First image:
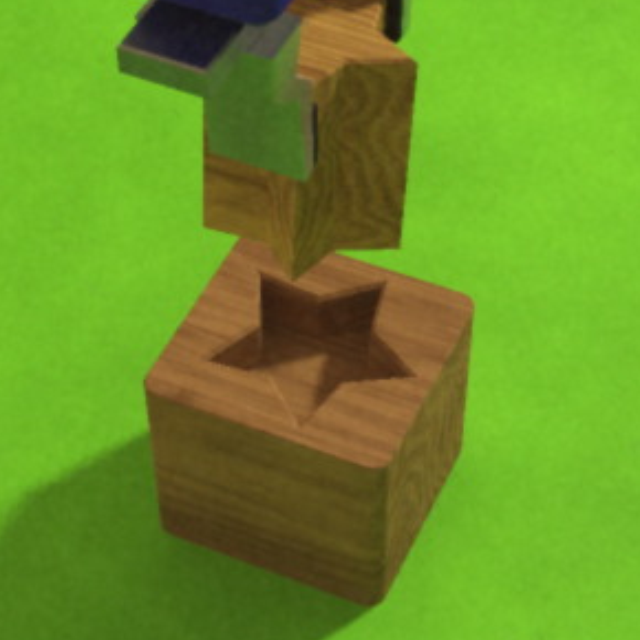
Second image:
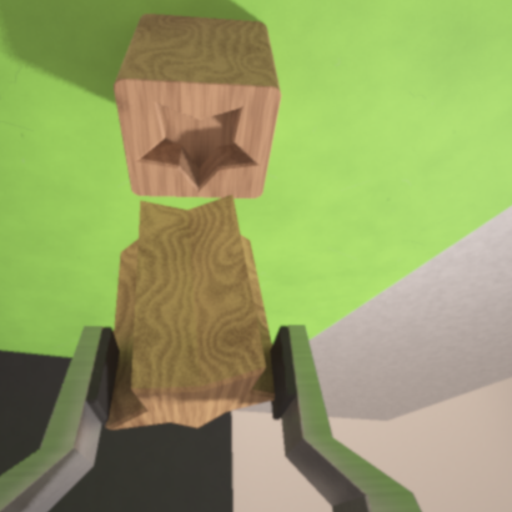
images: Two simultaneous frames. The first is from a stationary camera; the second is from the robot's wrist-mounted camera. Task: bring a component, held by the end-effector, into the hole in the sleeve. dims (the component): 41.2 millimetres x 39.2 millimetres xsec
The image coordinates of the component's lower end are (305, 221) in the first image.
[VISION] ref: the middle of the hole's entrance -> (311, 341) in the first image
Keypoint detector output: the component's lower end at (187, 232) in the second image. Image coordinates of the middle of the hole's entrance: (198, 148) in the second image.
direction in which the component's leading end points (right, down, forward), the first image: [-0.05, 0.69, 0.72]
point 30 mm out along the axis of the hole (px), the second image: (194, 210)
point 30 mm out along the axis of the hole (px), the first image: (310, 246)

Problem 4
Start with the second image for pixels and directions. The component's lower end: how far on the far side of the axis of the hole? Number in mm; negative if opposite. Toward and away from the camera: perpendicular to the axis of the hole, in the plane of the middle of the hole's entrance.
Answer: -0.4
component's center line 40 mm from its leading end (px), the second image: (197, 376)

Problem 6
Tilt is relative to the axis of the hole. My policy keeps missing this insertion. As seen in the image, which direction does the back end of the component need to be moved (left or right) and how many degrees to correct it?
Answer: Left, 7 degrees

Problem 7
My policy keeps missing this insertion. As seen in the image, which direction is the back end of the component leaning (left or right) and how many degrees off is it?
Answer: Right, 7 degrees

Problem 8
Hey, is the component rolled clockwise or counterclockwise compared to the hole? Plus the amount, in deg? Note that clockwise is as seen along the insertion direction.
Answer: clockwise, 1 deg
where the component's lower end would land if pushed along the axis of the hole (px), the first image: (307, 345)
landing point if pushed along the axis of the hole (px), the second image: (194, 147)
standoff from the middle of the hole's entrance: 38.8 mm
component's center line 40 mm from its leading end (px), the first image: (313, 55)

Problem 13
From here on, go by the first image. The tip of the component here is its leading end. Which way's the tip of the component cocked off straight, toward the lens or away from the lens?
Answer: Toward
